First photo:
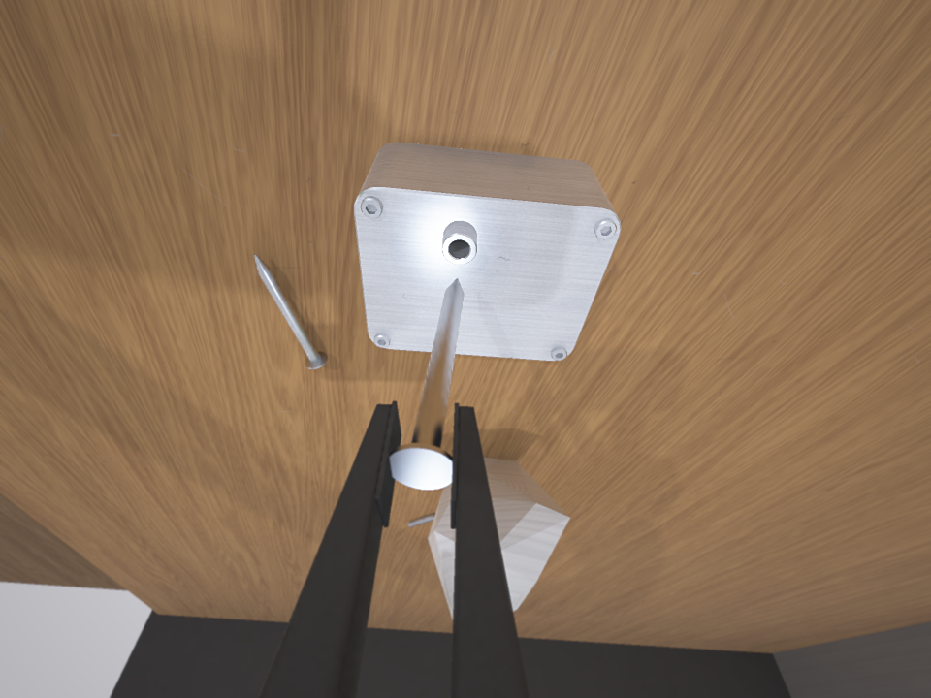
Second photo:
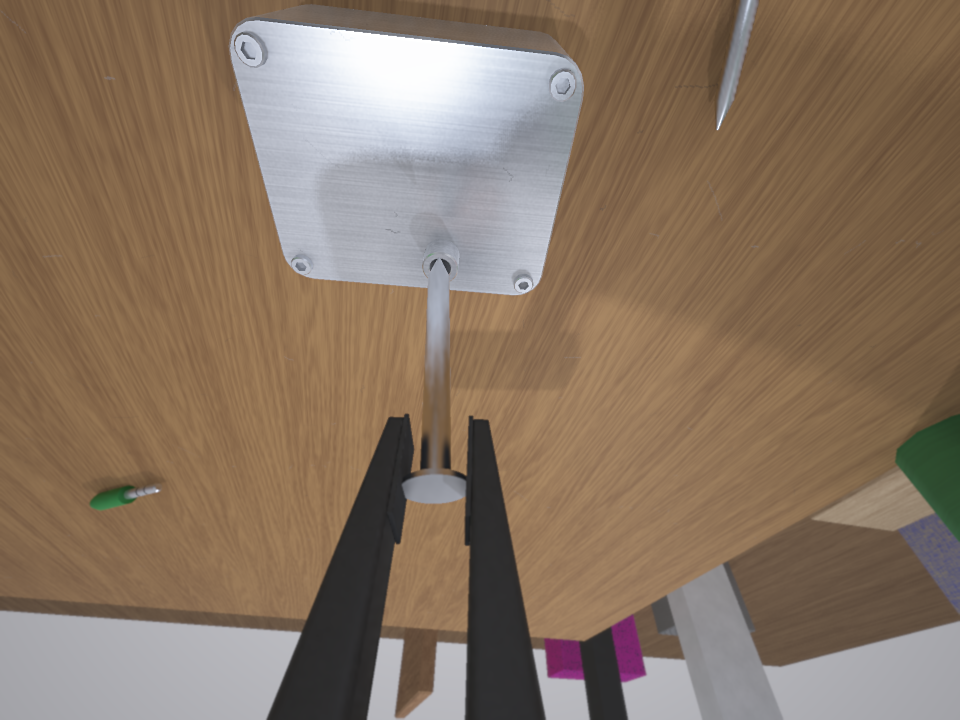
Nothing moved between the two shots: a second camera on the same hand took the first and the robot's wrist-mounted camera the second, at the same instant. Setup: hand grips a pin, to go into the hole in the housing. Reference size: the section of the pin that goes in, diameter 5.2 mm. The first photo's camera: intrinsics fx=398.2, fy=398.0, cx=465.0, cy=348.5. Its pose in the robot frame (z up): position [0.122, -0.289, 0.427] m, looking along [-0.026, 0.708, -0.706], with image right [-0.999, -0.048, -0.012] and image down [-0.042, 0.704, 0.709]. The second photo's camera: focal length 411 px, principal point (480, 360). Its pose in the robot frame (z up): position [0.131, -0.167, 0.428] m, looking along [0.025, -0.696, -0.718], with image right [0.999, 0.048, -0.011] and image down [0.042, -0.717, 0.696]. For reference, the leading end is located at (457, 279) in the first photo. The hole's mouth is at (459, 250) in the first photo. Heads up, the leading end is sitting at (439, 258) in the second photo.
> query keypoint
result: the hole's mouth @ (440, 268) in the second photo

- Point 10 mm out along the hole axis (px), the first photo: (458, 270)
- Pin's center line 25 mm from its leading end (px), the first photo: (447, 332)
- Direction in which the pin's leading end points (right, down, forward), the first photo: [0.08, -0.64, 0.77]
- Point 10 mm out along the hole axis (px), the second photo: (436, 289)
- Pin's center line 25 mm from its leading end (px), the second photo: (437, 327)
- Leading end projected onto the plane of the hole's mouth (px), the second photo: (440, 248)
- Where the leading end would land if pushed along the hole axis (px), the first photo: (457, 268)
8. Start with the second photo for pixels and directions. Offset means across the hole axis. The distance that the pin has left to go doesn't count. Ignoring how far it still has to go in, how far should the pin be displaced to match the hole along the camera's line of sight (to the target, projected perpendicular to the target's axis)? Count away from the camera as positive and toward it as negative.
+6 mm
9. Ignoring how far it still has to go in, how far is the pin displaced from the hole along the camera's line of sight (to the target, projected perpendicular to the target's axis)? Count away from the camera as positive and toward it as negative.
-6 mm
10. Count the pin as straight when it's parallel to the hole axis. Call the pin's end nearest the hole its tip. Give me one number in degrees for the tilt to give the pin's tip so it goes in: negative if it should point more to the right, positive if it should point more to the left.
-4.8°
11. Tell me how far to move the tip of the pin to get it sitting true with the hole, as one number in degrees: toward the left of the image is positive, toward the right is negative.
-4.8°
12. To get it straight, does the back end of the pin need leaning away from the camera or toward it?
Toward the camera
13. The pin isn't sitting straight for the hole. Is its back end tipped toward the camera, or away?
Away
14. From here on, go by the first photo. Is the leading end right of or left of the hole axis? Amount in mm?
0 mm
